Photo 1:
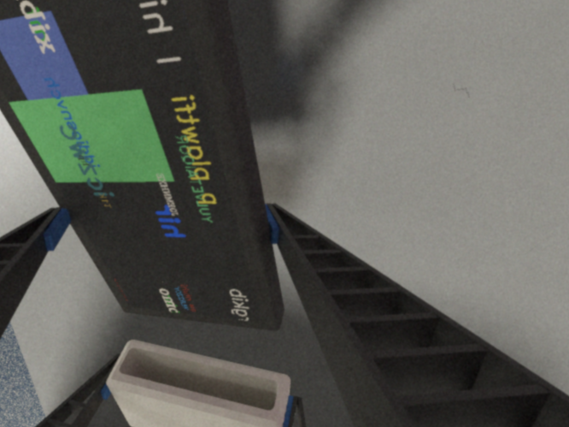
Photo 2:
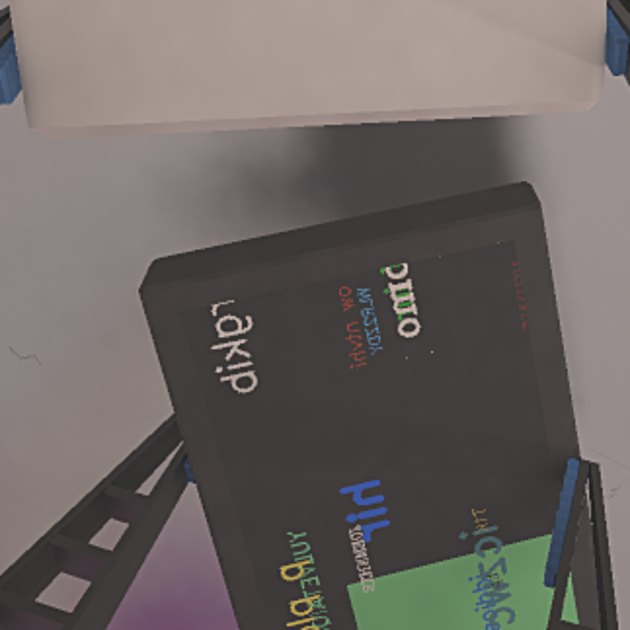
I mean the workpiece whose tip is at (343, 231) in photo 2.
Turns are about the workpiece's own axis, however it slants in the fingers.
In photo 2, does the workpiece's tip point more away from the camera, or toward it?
Toward
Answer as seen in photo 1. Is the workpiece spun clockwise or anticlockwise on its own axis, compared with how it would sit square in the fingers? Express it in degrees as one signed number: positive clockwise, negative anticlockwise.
+23
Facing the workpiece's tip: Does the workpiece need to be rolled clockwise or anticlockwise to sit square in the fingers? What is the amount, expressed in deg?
23° clockwise
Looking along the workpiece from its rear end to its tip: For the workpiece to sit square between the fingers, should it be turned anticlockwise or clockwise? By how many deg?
23° anticlockwise
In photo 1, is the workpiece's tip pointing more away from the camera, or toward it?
Away
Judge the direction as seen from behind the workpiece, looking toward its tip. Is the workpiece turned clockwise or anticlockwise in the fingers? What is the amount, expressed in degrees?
23° clockwise
